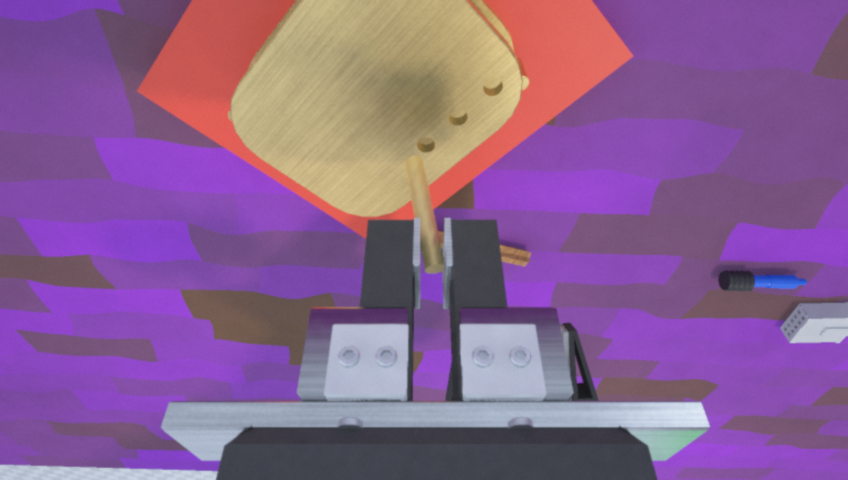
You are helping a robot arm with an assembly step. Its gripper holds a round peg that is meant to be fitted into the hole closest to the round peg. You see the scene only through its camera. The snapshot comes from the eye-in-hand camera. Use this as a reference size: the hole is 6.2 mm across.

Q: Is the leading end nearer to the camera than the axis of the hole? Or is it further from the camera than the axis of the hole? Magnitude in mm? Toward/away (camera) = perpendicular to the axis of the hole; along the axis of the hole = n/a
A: 1.7 mm nearer
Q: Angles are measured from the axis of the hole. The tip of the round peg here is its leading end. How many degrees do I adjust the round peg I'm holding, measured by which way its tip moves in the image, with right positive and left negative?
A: 10°
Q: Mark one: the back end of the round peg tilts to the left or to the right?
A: right
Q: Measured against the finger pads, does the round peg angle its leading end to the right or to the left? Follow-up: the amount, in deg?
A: 10 degrees left
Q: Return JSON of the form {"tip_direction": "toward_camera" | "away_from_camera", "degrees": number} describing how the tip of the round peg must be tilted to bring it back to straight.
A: {"tip_direction": "away_from_camera", "degrees": 16}
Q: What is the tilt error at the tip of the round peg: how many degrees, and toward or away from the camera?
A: 16° toward the camera
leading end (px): (413, 161)
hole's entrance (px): (426, 145)
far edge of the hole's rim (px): (425, 152)
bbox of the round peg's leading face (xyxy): [404, 155, 422, 167]
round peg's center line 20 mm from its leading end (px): (424, 213)
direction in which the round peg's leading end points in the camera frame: [-0.17, -0.86, 0.49]
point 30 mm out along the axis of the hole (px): (426, 202)
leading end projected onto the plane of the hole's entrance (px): (414, 140)
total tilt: 19 degrees
